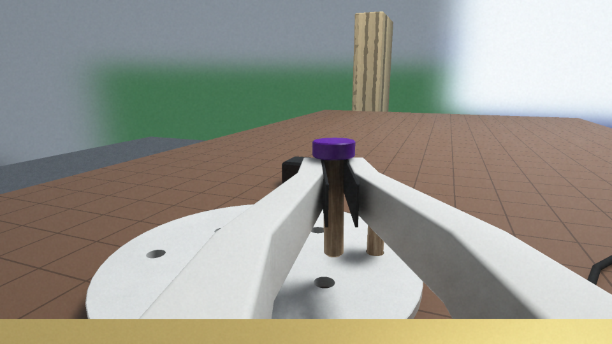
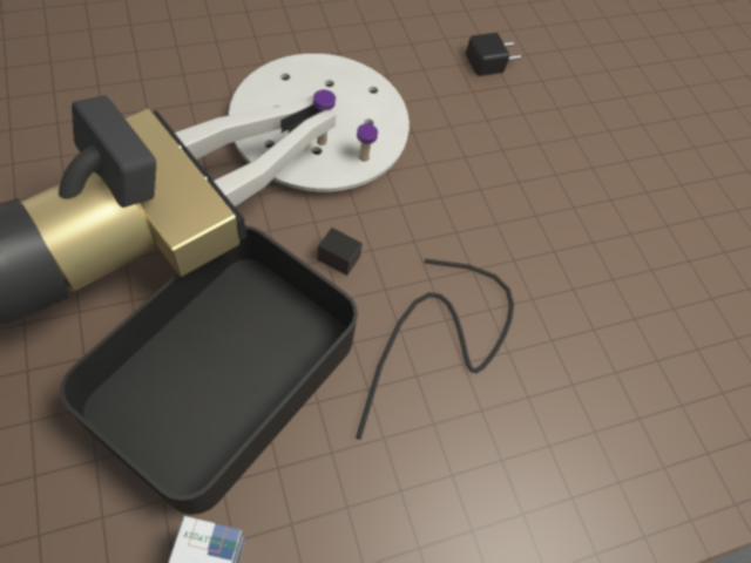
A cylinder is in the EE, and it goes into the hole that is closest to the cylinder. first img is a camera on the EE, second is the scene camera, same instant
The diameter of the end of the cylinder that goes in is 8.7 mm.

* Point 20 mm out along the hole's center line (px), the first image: x=324, y=241
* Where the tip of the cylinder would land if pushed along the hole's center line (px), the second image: x=321, y=153
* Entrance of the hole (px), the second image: x=316, y=150
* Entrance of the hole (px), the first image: x=324, y=282
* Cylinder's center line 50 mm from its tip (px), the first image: x=333, y=142
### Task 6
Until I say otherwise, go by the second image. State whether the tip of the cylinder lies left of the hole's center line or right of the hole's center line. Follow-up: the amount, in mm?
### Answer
Right, 4 mm
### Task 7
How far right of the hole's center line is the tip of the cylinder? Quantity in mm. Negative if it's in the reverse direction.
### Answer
4
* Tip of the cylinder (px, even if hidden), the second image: x=321, y=142
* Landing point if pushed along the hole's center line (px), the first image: x=333, y=280
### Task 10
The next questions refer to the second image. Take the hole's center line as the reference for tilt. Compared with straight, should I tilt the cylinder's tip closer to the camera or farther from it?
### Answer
Farther from the camera.
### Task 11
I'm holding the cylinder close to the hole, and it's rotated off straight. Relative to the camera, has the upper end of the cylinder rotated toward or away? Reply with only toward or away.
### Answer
away
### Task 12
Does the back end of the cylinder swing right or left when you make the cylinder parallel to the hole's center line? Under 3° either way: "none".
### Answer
none
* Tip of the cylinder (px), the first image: x=333, y=254
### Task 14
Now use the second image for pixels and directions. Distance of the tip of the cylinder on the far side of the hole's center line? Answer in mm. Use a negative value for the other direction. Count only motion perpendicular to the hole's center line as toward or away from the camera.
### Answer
-2
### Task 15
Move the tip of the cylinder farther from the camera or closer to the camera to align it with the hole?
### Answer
Farther
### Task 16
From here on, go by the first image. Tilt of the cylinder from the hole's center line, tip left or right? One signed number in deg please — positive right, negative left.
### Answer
1
